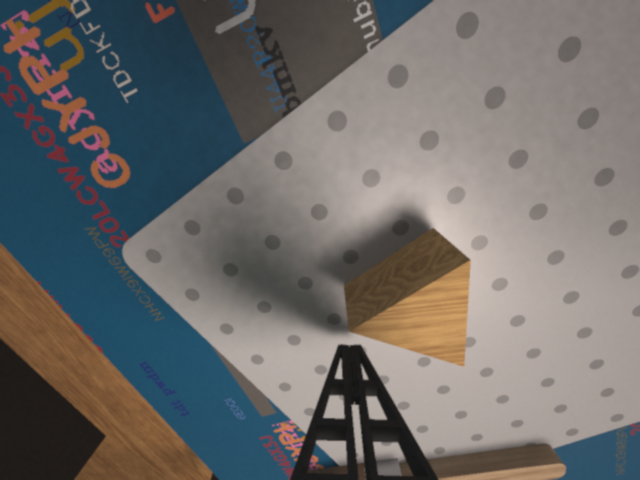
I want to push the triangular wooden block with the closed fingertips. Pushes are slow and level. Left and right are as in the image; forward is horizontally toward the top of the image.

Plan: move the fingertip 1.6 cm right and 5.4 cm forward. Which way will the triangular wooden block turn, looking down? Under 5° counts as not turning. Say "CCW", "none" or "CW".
CW

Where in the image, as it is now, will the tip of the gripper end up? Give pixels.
(389, 260)

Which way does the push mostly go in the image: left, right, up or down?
up

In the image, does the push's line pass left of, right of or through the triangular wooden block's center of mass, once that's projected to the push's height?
Left of it
